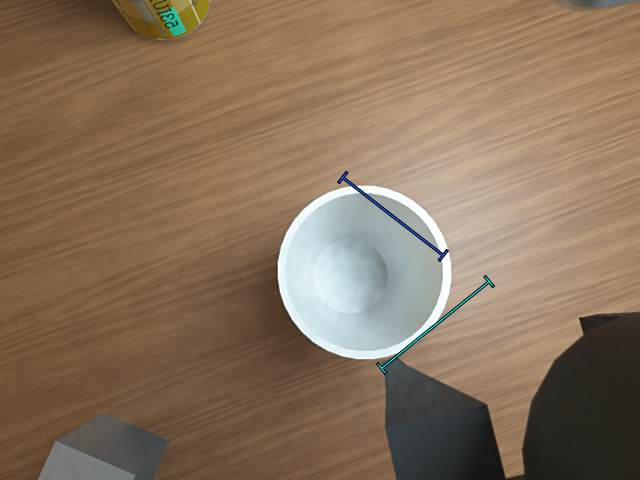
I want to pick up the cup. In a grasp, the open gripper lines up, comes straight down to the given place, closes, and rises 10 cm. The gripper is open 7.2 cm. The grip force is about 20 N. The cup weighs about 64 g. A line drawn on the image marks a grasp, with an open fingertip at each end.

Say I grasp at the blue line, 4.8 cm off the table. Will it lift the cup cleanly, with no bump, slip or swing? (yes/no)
no
